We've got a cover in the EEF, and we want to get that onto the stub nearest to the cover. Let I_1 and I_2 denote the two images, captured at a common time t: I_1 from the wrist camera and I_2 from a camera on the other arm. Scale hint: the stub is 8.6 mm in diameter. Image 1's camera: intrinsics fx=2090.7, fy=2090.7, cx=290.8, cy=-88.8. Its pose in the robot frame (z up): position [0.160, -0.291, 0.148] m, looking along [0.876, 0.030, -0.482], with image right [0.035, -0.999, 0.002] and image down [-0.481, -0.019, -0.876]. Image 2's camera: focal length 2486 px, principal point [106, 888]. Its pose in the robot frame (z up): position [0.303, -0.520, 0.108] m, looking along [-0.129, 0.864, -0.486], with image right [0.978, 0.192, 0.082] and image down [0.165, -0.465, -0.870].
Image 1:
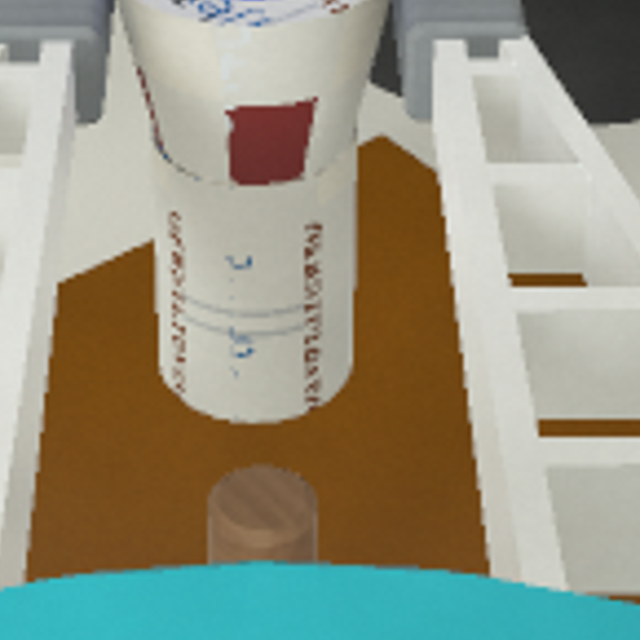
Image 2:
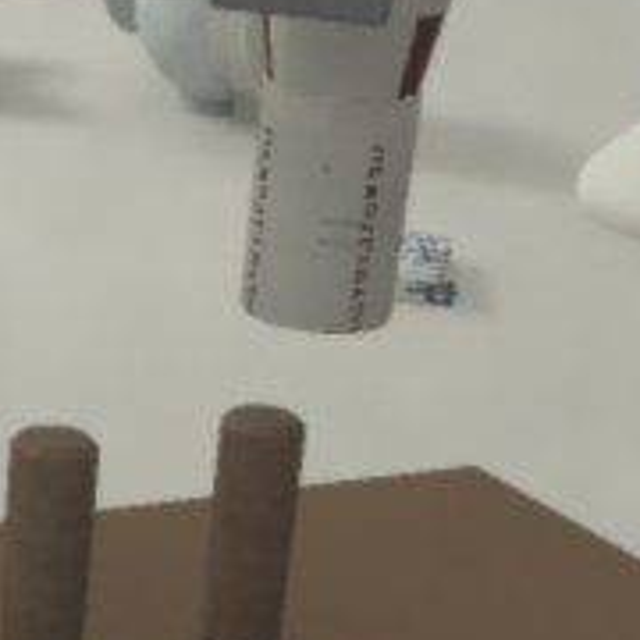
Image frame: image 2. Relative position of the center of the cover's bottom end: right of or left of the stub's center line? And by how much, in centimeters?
Right, 0.4 cm
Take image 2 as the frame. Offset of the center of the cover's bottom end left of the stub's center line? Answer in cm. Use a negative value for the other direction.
-0.4
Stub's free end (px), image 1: [262, 497]
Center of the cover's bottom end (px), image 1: [256, 358]
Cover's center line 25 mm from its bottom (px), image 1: [253, 83]
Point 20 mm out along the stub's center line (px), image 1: [261, 292]
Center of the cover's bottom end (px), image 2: [314, 311]
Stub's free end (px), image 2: [264, 415]
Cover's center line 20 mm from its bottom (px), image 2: [341, 98]
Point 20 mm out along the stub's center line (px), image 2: [288, 210]
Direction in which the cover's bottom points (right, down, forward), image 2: [-0.08, 0.87, 0.49]
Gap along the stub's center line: 1.1 cm
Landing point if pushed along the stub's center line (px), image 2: [301, 418]
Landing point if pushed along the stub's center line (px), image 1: [256, 463]
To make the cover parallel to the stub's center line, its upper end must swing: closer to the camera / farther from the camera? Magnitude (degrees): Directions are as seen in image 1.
0°
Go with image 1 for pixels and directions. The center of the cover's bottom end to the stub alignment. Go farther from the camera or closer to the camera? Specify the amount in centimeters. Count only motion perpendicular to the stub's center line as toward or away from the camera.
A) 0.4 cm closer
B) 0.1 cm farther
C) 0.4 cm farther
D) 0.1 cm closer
A
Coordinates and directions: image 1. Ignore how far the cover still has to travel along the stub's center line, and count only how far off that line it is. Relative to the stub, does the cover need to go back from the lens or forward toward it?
Forward toward the lens, 4 mm.
